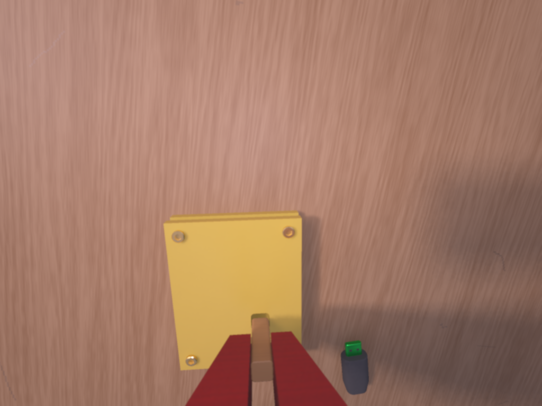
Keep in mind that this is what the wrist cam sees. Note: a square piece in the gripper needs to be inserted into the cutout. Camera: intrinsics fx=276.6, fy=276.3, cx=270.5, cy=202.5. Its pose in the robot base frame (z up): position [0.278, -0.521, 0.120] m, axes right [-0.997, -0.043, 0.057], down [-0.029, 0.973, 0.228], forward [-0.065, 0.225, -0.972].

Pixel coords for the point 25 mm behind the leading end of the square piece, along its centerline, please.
(261, 363)

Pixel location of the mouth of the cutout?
(260, 321)

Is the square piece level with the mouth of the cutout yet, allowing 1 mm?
yes

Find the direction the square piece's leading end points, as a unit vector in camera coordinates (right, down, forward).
[-0.06, -0.09, 0.99]

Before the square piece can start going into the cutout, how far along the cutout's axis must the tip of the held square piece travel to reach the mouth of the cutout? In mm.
0.6 mm

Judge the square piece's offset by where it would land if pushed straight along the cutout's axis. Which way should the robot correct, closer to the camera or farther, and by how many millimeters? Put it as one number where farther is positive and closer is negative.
-1.5 mm

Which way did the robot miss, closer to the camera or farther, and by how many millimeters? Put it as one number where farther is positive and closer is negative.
+1.5 mm

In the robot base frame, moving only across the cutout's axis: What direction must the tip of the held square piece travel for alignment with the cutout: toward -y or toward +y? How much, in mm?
-y, 1.5 mm

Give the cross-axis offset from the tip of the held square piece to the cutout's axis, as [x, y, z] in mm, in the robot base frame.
[0.1, -1.5, 0.0]

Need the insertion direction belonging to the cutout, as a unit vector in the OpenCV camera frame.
[-0.06, -0.23, 0.97]

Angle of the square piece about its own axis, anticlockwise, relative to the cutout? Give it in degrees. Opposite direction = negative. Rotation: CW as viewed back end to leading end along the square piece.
0

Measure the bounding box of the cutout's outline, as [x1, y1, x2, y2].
[251, 313, 269, 330]

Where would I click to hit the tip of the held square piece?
(260, 325)

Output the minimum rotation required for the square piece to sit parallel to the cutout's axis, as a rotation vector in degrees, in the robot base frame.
[-8, 0, 0]

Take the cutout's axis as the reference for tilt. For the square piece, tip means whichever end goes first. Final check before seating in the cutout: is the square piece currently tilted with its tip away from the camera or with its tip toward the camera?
It is tilted with its tip 8° away from the camera.

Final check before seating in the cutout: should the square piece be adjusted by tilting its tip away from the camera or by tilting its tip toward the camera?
It should be adjusted by tilting its tip 8° toward the camera.

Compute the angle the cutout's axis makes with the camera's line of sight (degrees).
36°

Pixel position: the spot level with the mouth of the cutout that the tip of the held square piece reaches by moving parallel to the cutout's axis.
(260, 324)
